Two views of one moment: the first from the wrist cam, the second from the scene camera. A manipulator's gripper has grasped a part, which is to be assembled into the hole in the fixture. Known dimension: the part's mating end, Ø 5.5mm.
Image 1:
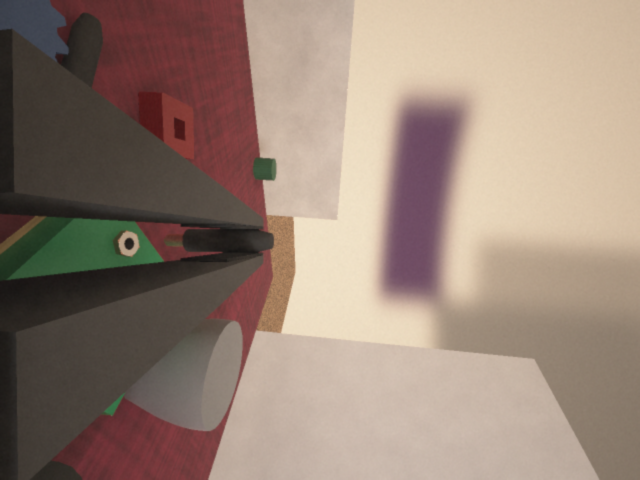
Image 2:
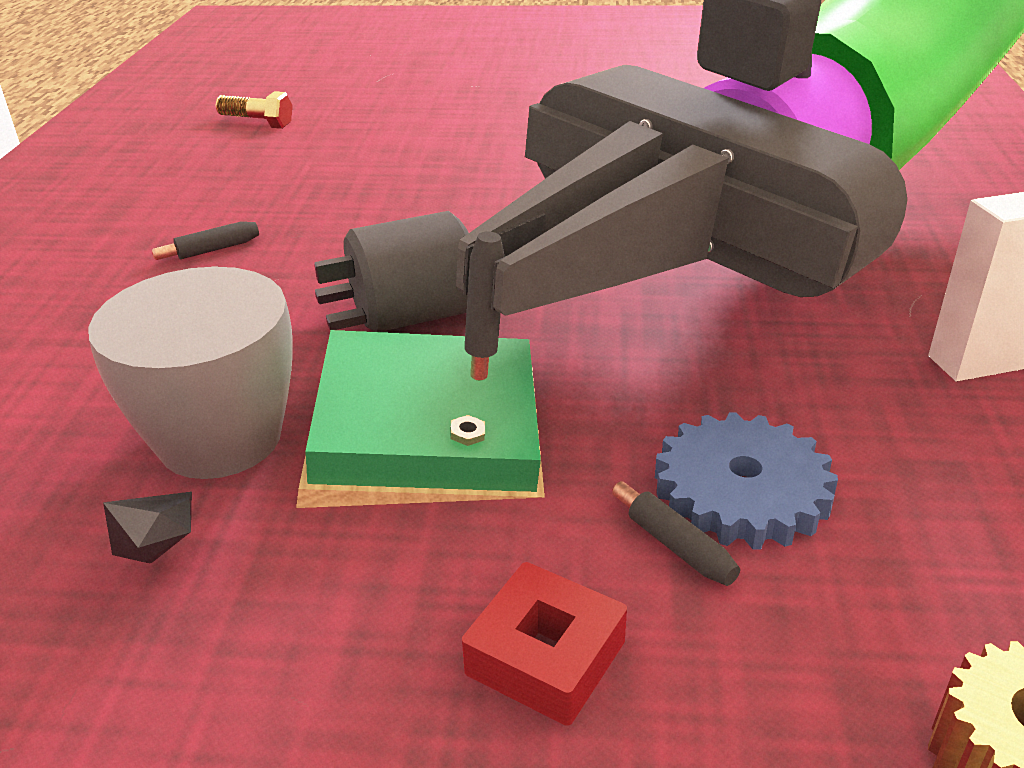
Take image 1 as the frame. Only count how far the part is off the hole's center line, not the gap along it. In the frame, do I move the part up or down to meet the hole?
down
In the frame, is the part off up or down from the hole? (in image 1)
up
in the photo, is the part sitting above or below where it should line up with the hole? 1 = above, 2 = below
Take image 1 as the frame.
1
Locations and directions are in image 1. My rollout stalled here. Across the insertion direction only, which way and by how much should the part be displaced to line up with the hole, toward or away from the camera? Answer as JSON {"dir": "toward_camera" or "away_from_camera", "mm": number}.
{"dir": "away_from_camera", "mm": 1.5}
